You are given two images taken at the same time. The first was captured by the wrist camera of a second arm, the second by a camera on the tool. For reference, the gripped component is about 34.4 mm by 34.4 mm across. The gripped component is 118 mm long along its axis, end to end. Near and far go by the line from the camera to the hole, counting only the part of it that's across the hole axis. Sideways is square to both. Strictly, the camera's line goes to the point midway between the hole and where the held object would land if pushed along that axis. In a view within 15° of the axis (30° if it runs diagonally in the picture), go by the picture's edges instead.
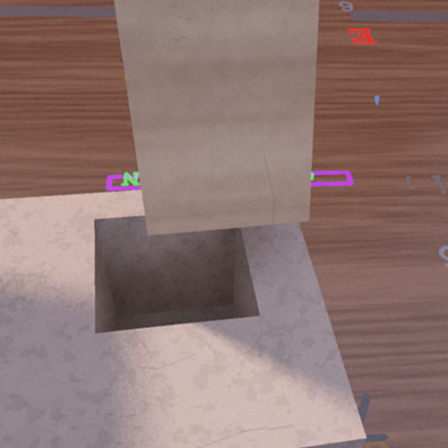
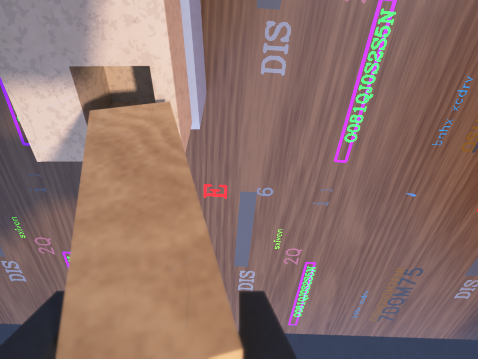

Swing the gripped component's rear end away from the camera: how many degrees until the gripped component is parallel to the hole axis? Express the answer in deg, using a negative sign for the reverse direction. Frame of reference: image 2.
+10

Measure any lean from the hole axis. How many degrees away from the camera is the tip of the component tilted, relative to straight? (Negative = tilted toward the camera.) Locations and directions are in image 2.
10°

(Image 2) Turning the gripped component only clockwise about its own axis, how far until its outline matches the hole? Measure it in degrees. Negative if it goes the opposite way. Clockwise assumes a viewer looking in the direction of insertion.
0

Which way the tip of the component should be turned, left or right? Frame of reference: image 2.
It should be turned to the right.

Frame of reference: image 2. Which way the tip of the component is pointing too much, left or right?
It points too much to the left.

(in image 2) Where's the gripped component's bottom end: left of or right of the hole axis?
Right

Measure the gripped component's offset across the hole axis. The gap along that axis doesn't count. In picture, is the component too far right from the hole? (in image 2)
Yes

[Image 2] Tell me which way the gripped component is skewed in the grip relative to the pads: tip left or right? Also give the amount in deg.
16 degrees left

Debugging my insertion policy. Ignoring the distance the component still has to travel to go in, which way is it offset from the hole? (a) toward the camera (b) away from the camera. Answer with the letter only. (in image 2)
b

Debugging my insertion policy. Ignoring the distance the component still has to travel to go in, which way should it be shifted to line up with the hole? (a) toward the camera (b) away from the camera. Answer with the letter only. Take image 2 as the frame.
a

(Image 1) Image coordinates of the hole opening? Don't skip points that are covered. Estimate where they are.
(172, 264)

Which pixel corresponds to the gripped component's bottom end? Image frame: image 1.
(220, 194)

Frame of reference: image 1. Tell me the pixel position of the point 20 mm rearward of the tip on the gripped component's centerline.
(215, 107)

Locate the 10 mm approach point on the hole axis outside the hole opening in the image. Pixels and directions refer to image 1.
(169, 234)

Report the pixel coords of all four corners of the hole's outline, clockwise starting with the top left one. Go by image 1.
(94, 219), (236, 208), (260, 315), (95, 333)

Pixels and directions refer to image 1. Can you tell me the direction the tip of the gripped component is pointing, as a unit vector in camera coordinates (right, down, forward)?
[0.00, 0.80, 0.60]

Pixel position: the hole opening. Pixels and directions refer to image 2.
(118, 103)

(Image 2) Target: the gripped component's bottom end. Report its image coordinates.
(137, 139)

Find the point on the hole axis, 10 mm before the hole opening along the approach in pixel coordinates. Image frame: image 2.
(112, 113)

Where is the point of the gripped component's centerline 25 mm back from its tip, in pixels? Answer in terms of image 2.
(140, 168)

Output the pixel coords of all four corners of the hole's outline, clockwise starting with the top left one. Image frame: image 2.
(68, 66), (149, 65), (161, 136), (90, 136)

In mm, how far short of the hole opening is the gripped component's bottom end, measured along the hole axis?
12 mm

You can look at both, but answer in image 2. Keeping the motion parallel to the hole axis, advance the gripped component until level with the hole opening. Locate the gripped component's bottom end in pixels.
(143, 127)

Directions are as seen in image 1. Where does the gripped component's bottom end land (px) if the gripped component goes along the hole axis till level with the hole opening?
(220, 231)
